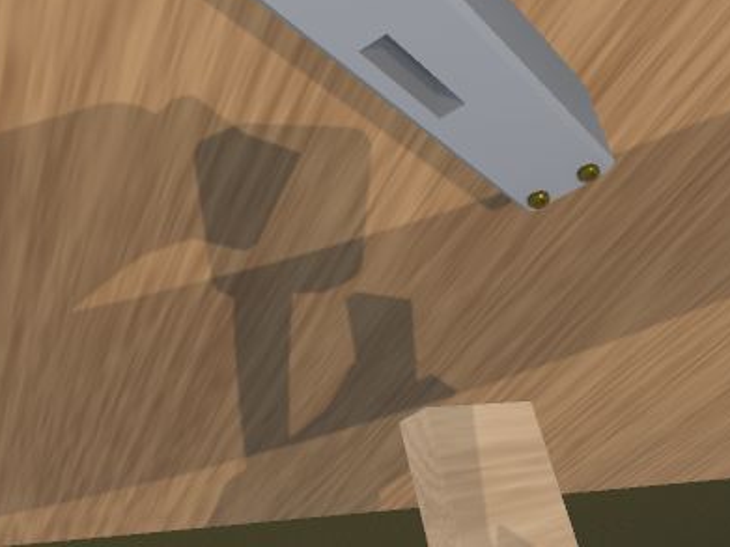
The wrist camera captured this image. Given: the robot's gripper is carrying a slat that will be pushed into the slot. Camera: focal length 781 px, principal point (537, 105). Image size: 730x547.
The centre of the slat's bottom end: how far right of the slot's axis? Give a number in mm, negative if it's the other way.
-0.9
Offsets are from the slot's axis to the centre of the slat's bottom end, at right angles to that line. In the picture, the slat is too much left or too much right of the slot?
Too much left
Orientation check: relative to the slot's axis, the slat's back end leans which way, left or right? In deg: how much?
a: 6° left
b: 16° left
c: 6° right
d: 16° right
c
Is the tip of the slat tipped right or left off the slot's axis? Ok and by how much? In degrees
6° left
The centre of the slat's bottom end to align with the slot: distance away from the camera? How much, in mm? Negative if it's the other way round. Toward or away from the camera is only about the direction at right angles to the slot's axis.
-0.4
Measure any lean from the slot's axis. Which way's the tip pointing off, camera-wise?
Toward the camera.
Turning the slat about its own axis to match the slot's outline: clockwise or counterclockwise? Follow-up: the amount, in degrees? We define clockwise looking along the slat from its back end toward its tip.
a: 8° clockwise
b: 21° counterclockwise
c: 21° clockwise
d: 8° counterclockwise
a
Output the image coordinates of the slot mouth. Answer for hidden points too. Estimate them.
(415, 79)
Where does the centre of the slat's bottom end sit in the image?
(469, 409)
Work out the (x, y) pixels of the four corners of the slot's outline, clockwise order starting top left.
(358, 51), (386, 33), (465, 103), (439, 118)
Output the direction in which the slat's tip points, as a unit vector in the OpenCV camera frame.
[-0.33, -0.81, 0.49]
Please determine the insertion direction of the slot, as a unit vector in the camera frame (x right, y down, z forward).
[-0.24, -0.73, 0.64]
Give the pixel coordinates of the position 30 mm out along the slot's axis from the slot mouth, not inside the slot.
(442, 224)
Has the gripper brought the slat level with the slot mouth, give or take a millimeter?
No
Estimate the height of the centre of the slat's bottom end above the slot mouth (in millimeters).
57.2
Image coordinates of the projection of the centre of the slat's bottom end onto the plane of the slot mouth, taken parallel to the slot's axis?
(409, 81)
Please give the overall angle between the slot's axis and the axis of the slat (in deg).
11
